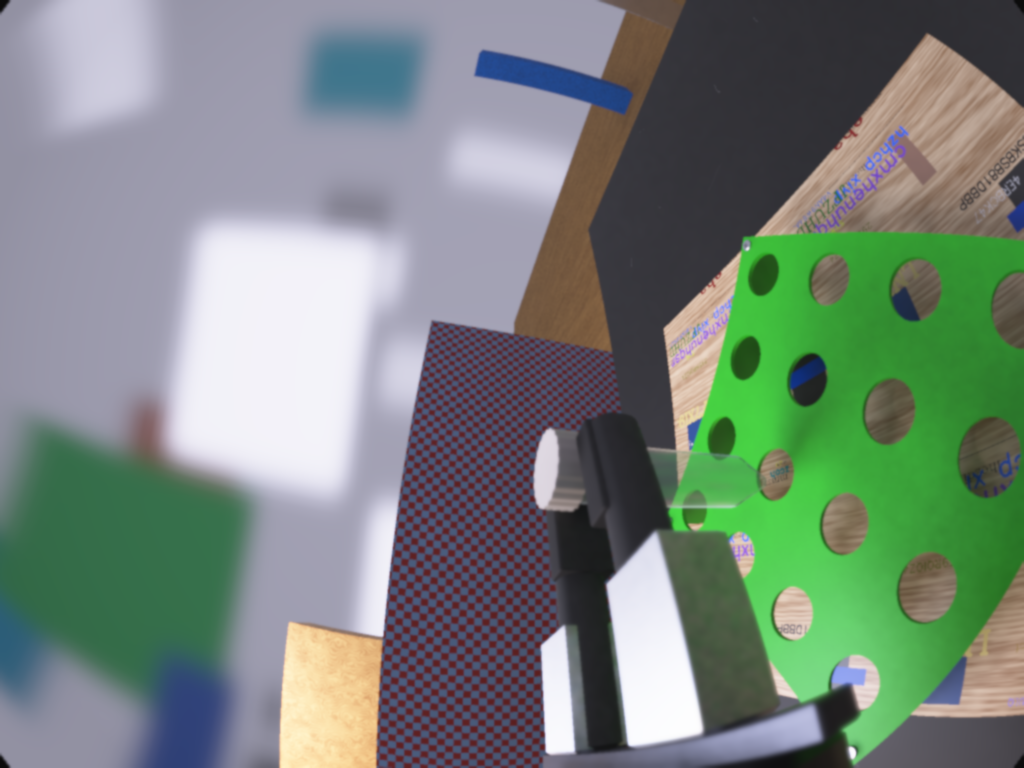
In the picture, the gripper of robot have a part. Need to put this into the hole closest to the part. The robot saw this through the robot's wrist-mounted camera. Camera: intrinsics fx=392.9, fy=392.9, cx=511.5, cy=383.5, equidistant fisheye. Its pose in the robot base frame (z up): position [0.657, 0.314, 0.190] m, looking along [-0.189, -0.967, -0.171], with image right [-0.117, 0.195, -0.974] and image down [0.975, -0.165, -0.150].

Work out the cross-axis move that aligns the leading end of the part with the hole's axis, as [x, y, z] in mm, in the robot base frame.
[-3.6, -3.0, 0.0]
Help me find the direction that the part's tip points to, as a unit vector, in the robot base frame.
[0.00, 0.00, -1.00]
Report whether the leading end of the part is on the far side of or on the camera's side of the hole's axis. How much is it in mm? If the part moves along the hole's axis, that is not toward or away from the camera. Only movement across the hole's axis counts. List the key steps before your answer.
Tip at (762, 482), hole at (774, 474)
Gap along the axis ≈ 11.4 mm
Pushed straight in, it lands at (778, 482)
Its miss has a component of 4.7 px towards the camera
Scale that way ≈ 1.58 px/mm
Offset = 4.7 / 1.58 = 3.0 mm
Final answer: camera's side, 3.0 mm
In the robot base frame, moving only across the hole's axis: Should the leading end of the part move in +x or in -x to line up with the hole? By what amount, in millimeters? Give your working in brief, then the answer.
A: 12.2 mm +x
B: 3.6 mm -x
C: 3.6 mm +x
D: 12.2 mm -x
Move down in the image ≈ -3.6 mm, along [1.00, 0.00, 0.00]
Move away from the camera ≈ 3.0 mm, along [0.00, -1.00, 0.00]
x: -3.6 × 1.0 + 3.0 × 0.0 = -3.6 mm
Final answer: B
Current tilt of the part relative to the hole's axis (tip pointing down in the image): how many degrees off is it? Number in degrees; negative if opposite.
0
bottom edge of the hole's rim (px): (772, 500)
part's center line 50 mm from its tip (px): (671, 478)
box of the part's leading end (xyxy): [758, 476, 766, 488]
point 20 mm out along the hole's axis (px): (745, 473)
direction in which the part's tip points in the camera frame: [0.97, 0.15, 0.17]
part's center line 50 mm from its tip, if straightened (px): (671, 478)
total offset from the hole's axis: 4.7 mm
